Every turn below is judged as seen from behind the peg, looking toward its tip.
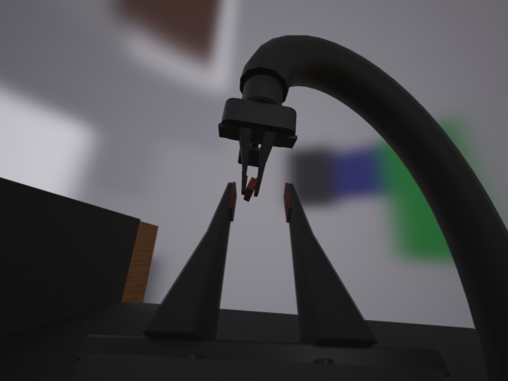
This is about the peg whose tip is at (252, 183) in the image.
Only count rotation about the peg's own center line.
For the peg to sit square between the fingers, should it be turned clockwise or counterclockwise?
Clockwise
